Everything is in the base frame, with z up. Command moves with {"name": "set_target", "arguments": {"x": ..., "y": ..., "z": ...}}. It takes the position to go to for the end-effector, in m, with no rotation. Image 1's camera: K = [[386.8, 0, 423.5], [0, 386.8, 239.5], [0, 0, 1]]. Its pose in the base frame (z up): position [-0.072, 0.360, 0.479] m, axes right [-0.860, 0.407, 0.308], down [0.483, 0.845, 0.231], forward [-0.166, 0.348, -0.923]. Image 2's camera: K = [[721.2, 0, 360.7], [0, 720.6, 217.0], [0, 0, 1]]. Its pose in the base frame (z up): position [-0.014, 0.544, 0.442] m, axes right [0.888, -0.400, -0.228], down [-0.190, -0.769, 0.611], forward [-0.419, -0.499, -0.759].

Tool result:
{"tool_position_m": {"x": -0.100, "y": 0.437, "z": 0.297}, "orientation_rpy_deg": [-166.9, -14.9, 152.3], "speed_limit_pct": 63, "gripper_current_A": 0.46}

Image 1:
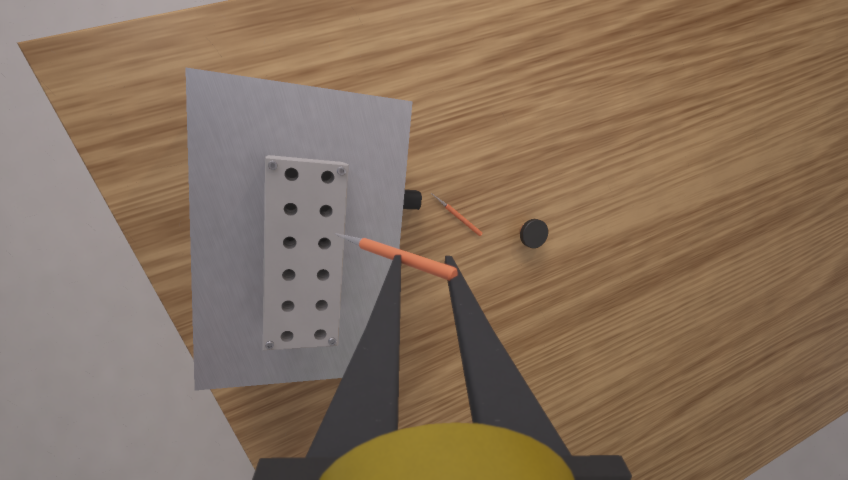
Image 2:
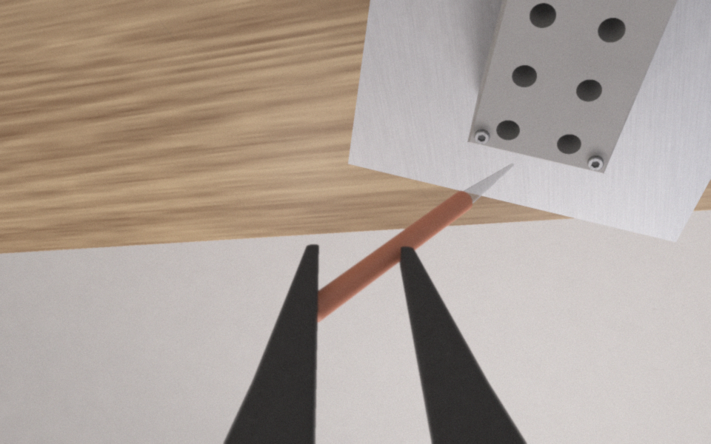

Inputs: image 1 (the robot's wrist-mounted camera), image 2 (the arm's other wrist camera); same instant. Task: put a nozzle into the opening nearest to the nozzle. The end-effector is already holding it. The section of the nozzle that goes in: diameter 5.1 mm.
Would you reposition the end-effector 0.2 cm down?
{"name": "set_target", "arguments": {"x": -0.100, "y": 0.437, "z": 0.295}}

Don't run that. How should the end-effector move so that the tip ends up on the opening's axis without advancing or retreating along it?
{"name": "set_target", "arguments": {"x": -0.101, "y": 0.434, "z": 0.297}}
